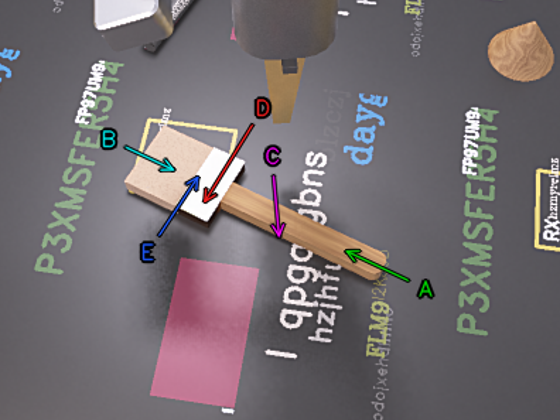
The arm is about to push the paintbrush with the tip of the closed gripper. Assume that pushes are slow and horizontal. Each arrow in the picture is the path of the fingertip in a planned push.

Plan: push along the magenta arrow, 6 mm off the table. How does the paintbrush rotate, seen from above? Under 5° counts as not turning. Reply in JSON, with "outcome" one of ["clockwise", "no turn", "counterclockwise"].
{"outcome": "clockwise"}
